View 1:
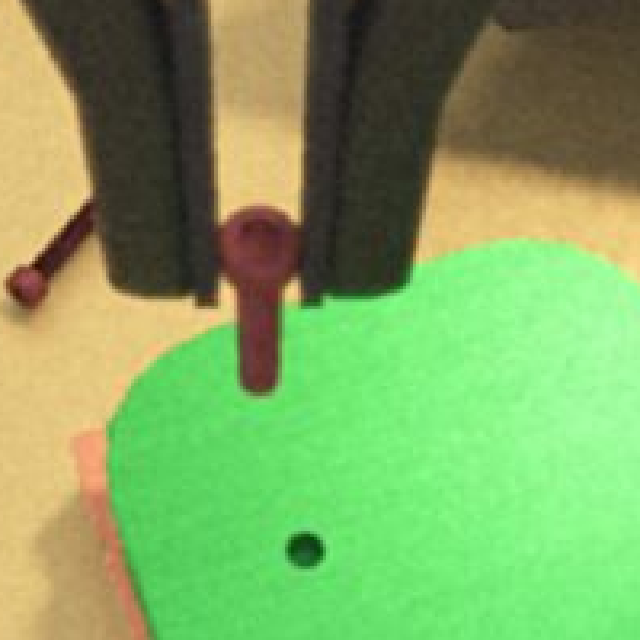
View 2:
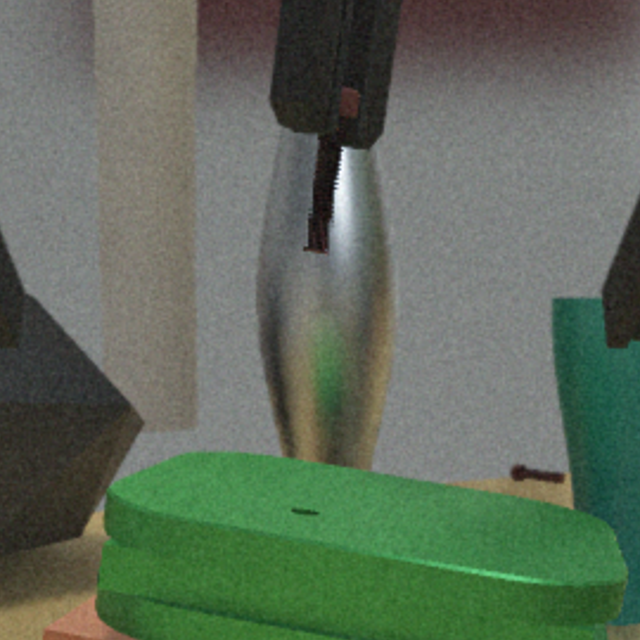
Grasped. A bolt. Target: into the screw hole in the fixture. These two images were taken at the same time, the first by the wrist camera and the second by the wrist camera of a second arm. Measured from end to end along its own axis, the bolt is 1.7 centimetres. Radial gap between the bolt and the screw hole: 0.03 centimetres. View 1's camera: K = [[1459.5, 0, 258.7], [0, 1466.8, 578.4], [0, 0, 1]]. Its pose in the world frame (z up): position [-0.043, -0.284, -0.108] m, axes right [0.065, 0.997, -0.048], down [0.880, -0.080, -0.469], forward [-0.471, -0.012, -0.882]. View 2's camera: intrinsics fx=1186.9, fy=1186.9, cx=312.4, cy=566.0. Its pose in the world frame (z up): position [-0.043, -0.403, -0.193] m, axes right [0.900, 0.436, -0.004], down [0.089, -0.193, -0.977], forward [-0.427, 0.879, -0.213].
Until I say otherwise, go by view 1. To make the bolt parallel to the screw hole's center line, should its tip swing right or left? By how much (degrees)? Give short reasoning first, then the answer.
Tip at (259, 378)
10 mm back along its center line: (259, 299)
If it were straight, that would be at (259, 299)
The difference has a component of 0.0 px left
At about 16.65 px/mm, that's 0.0 / 16.65 = 0.0 mm
Its back end leans asin(0.0 / 10) = 0° that way
Answer: 0°

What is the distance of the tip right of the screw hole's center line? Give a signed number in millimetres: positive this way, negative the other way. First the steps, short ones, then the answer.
Tip at (259, 378), screw hole at (305, 550)
Gap along the axis ≈ 28.9 mm
Pushed straight in, it lands at (259, 540)
Its miss has a component of 46.7 px left
Scale that way ≈ 11.77 px/mm
Offset = 46.7 / 11.77 = 4.0 mm
Answer: -4.0
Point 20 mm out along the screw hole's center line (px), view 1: (313, 449)
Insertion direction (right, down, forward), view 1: [0.00, 0.34, 0.94]
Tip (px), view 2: (316, 252)
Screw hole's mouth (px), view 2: (304, 512)
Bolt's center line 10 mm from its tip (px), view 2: (329, 155)
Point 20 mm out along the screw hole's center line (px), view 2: (329, 338)
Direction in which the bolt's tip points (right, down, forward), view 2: [-0.14, 0.96, 0.24]
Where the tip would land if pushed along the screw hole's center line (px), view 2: (280, 513)
